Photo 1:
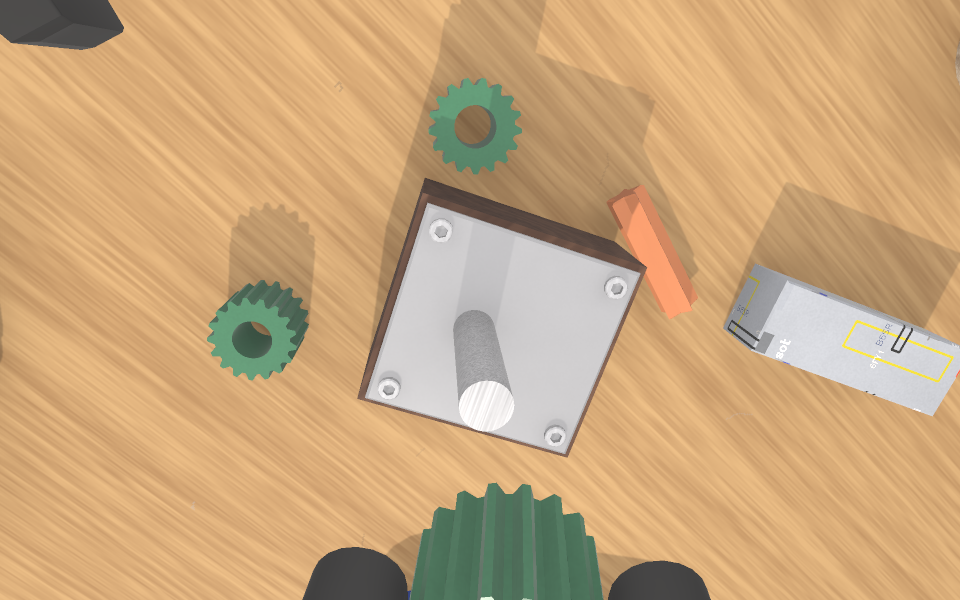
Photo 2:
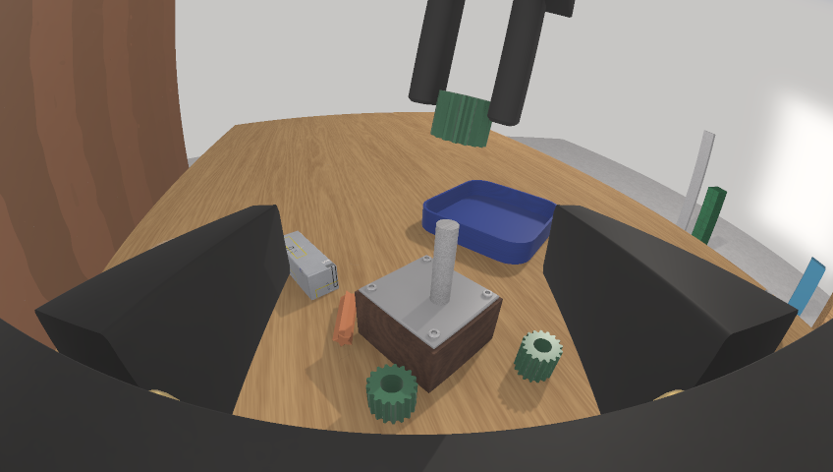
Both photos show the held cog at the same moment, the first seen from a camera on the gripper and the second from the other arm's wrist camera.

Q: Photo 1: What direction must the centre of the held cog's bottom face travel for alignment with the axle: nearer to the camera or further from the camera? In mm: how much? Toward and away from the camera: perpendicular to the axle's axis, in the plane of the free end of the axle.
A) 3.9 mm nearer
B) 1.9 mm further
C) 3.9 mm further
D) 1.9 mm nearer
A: A
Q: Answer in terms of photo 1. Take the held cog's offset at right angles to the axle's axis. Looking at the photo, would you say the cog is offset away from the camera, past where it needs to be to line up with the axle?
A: Yes
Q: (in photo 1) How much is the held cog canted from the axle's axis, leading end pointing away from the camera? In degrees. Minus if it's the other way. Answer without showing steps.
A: -4.4
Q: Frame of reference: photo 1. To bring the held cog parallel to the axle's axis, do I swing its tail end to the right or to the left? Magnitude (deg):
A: Right, 7.3°
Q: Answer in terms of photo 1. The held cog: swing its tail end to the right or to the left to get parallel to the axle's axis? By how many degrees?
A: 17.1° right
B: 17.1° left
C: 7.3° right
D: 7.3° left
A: C
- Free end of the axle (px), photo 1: (486, 406)
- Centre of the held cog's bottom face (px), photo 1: (507, 555)
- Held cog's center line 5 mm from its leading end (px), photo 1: (506, 580)
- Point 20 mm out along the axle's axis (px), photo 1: (494, 455)
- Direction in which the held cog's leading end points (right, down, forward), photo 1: [0.05, -0.38, 0.92]
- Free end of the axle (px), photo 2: (447, 224)
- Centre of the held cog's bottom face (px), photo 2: (458, 139)
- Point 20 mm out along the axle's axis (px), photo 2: (451, 186)
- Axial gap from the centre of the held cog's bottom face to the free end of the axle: 41.9 mm
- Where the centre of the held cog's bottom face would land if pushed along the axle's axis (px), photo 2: (450, 221)
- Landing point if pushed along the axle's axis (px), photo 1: (486, 423)
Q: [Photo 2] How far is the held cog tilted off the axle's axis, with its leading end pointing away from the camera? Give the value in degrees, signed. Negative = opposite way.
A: -3.1
